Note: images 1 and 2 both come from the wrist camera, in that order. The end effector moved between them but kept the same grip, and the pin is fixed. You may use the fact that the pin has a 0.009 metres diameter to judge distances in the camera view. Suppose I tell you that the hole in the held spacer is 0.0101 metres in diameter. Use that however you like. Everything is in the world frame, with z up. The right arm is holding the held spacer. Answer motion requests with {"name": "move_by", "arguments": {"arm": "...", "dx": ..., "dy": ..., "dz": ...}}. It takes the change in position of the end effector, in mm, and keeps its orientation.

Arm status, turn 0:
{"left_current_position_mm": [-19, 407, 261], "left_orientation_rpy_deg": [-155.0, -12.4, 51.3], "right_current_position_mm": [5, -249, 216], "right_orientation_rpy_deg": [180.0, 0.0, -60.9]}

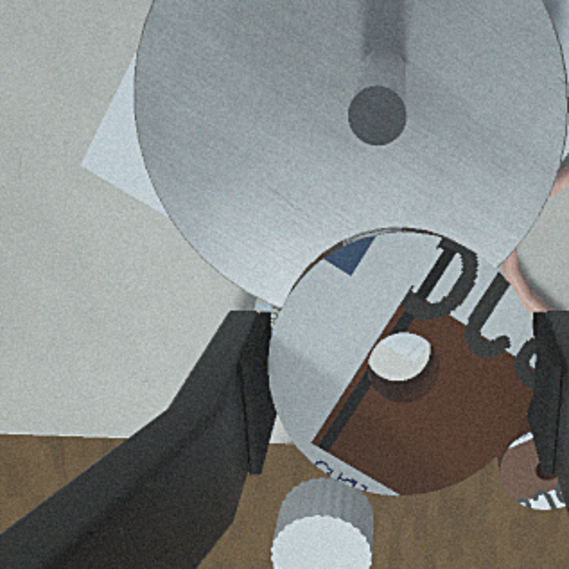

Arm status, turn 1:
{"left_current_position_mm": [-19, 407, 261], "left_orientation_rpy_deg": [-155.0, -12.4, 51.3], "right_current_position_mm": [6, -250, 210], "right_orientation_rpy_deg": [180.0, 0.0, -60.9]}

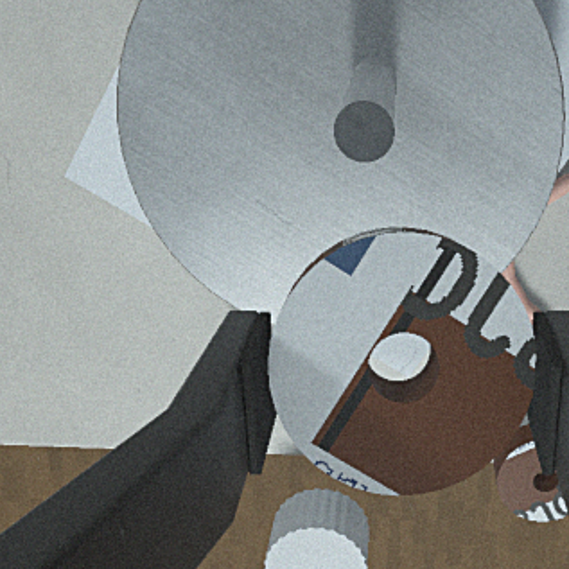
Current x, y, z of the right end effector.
[6, -250, 210]
